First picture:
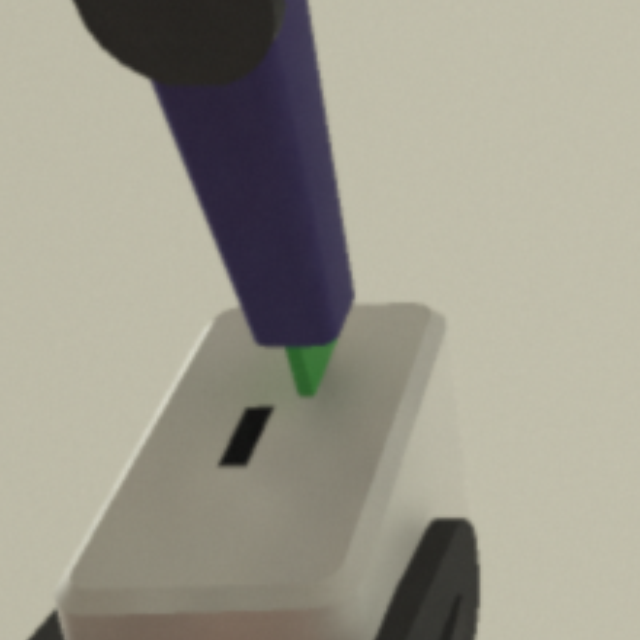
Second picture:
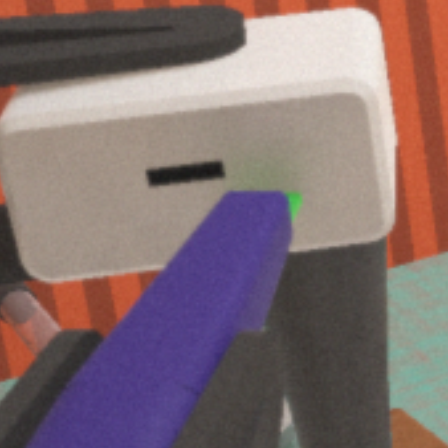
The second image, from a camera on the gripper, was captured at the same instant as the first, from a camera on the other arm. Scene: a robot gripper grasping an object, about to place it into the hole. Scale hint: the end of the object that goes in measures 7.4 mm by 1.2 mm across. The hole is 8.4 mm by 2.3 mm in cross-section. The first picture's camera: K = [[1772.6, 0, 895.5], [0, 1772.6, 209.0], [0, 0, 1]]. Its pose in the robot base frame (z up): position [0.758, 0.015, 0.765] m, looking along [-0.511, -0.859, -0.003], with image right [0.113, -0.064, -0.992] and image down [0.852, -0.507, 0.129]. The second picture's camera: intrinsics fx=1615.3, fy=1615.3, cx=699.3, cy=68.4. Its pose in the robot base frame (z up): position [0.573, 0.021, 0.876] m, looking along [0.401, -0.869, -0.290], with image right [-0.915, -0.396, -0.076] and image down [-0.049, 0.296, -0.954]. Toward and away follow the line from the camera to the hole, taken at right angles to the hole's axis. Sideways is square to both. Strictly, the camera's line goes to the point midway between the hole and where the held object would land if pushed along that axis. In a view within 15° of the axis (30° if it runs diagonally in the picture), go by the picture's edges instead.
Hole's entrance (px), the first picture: (246, 435)
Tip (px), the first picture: (319, 368)
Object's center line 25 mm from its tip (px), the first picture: (249, 113)
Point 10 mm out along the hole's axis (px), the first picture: (226, 324)
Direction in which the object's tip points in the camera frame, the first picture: [0.01, 0.81, 0.59]
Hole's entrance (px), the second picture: (185, 173)
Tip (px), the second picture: (269, 196)
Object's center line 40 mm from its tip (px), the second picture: (160, 395)
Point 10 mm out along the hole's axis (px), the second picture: (174, 216)
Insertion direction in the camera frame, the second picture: [-0.17, -0.39, 0.90]
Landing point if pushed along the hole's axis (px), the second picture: (270, 193)
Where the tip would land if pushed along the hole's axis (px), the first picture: (320, 376)

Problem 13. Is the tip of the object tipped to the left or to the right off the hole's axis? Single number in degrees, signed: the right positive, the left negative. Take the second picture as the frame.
10

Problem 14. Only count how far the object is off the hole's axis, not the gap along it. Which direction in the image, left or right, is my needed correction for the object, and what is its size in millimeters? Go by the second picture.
Left, 9.4 mm

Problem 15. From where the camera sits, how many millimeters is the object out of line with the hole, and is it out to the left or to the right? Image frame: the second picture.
9.4 mm, to the right
